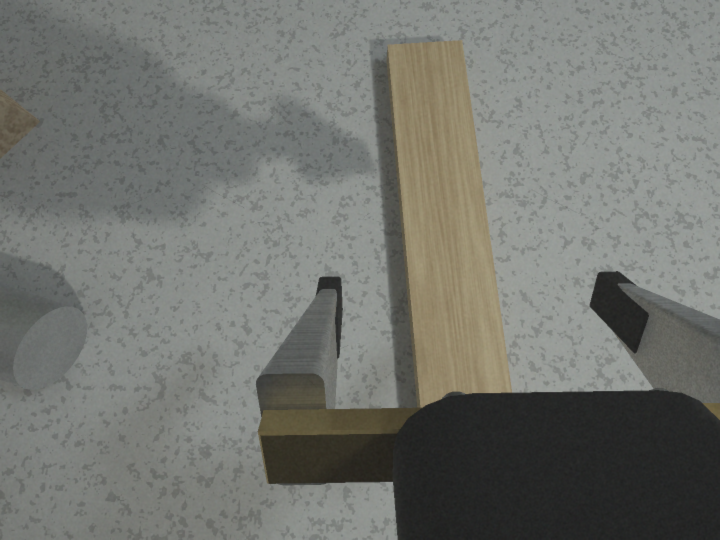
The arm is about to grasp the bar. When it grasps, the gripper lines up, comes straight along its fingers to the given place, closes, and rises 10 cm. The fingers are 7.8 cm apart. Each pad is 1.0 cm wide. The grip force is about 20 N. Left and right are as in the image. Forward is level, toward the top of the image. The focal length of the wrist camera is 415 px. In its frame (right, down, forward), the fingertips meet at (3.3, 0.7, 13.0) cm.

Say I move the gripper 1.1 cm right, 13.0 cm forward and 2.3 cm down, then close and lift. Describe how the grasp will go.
The fingers miss it, and close on air.
